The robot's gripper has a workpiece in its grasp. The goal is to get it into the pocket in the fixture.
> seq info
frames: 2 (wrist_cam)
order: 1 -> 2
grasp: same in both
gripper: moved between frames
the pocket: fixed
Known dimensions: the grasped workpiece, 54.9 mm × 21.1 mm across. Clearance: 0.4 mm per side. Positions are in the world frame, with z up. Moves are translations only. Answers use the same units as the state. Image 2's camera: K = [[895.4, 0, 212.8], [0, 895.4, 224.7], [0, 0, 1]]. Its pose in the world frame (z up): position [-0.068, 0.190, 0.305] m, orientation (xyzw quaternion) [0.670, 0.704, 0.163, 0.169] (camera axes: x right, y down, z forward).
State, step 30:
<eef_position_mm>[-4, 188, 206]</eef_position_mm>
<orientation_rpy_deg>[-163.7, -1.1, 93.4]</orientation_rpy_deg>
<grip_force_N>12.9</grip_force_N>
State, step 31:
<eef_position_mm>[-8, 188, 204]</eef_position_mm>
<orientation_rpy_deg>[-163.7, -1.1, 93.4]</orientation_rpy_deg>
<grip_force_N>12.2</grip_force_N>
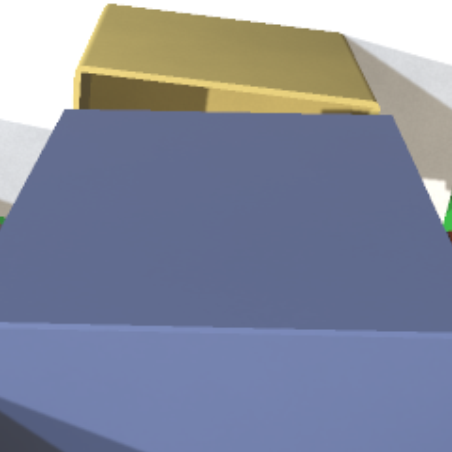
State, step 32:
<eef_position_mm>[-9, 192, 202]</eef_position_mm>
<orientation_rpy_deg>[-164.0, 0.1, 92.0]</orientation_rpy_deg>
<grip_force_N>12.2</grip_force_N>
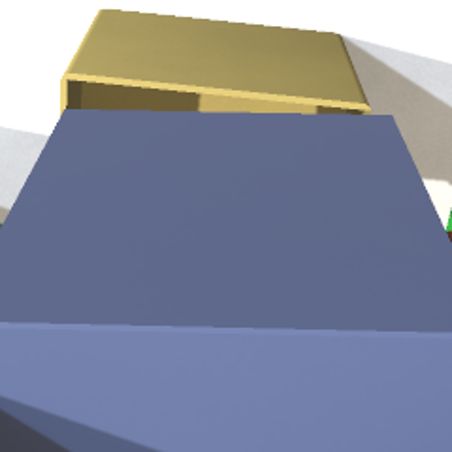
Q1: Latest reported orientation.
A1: [-164.0, 0.1, 92.0]

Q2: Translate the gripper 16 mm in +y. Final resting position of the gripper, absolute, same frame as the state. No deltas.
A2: [-9, 208, 202]

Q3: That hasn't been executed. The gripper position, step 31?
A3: [-8, 188, 204]

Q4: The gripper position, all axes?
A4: [-9, 192, 202]
